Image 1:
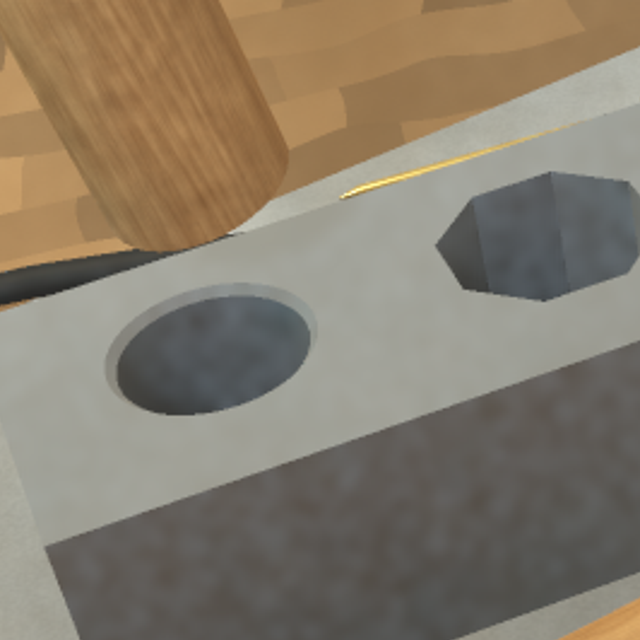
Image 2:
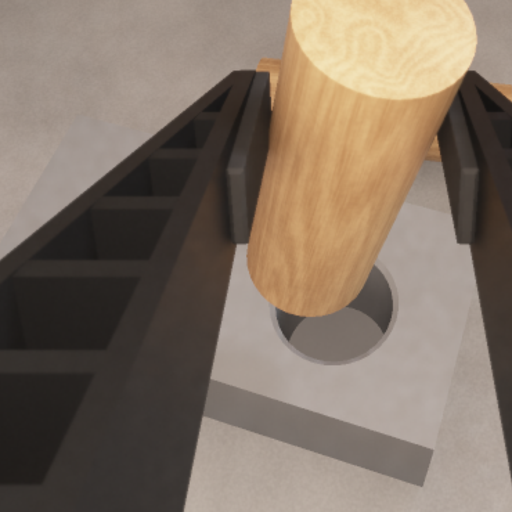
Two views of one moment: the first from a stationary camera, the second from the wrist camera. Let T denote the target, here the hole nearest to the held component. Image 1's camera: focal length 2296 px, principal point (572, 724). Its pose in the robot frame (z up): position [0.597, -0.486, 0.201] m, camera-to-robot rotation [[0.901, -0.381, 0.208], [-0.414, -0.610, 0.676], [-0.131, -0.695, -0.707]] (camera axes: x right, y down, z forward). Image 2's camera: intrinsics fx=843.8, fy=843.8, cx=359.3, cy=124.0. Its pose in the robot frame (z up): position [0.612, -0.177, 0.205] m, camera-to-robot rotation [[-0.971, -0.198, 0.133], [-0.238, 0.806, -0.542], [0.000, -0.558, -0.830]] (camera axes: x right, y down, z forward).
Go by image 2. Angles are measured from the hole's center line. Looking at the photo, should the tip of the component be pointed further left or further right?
It should be pointed further right.
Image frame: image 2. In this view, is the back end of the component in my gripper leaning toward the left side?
No
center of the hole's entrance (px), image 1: (211, 347)
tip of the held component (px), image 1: (197, 183)
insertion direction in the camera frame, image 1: [0.13, 0.70, 0.71]
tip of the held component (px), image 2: (308, 257)
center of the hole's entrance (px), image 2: (334, 301)
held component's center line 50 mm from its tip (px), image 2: (356, 109)
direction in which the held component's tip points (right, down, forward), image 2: [-0.19, 0.55, 0.81]
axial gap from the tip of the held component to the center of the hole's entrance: 21.7 mm
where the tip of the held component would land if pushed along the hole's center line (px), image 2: (313, 301)
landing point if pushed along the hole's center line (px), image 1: (239, 331)
